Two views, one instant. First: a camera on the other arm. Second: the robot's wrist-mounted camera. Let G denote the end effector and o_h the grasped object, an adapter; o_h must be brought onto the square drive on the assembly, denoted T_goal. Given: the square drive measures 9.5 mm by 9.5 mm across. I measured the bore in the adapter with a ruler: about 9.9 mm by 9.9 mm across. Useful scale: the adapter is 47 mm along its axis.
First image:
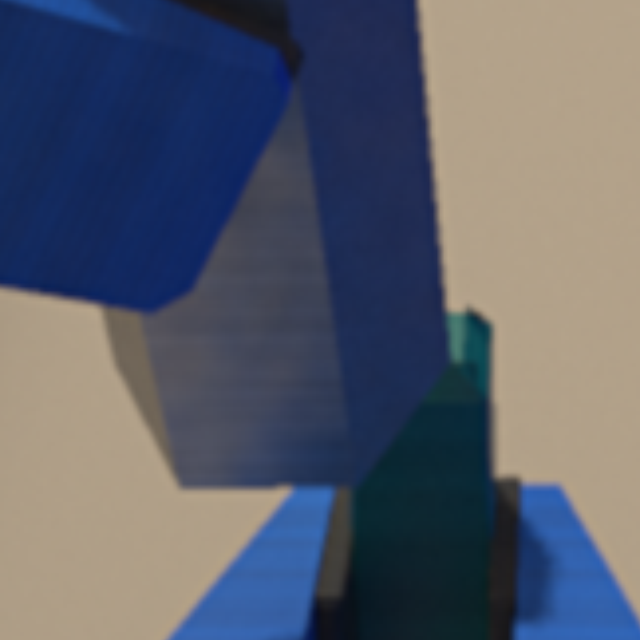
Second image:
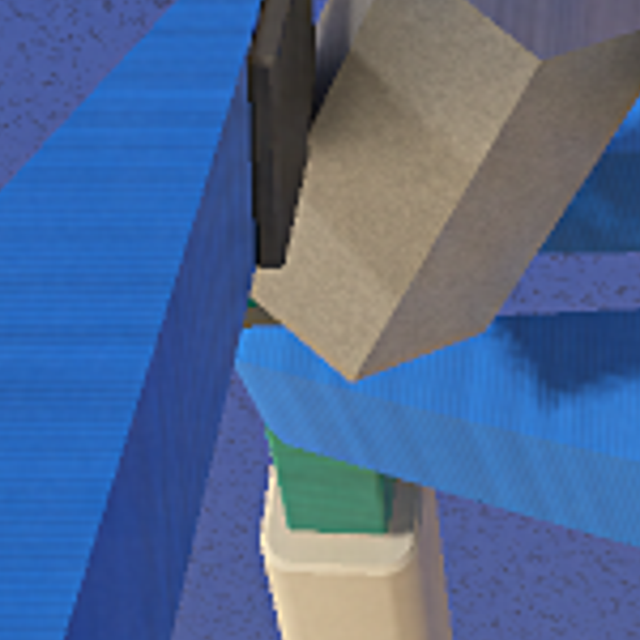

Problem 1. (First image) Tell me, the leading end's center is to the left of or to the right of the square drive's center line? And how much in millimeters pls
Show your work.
Leading end at (283, 365), square drive at (420, 336)
Gap along the axis ≈ 3.0 mm
Pushed straight on, it lands at (286, 405)
Its miss has a component of 137.1 px left
Scale that way ≈ 15.42 px/mm
Offset = 137.1 / 15.42 = 8.9 mm
Answer: Left, 8.9 mm
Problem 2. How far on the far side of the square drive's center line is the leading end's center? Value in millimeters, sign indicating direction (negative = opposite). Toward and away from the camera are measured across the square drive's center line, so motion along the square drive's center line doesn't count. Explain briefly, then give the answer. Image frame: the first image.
The first image: leading end at (283, 365), square drive at (420, 336)
The second image: leading end at (370, 239), square drive at (288, 154)
Let g be the gap along the axis, d the offset away from the first image's camera, and s the offset to the right in the first image
s ≈ -8.9 mm
In the first image it looks -1.4 mm out along the axis: 0.82 g + 0.56 d + 0.02 s = -1.4
In the second image it looks 4.8 mm across the axis (right is positive): -0.98 d + 0.19 s = 4.8
Solving: g = 3.0 mm, d = -6.6 mm
Answer: -6.6
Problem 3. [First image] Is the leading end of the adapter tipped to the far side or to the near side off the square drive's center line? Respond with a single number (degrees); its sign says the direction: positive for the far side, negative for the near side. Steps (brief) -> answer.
If it were straight, the adapter would be seen about 55° from end-on
It's seen about 38° from end-on
Its rear end leans 55 - 38 = 17° to the near side, so its leading end points to the far side
Answer: +17
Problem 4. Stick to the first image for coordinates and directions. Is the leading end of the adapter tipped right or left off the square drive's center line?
Right
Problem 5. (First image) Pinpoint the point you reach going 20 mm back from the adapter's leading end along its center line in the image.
(247, 151)
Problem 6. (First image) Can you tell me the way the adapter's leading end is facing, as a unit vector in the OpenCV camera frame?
[0.02, 0.76, 0.65]
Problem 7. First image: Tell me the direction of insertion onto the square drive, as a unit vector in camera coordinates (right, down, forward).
[0.00, 0.93, 0.38]
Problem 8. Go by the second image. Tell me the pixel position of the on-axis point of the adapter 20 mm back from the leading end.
(440, 111)
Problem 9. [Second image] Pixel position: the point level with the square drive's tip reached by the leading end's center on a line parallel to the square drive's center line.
(373, 259)
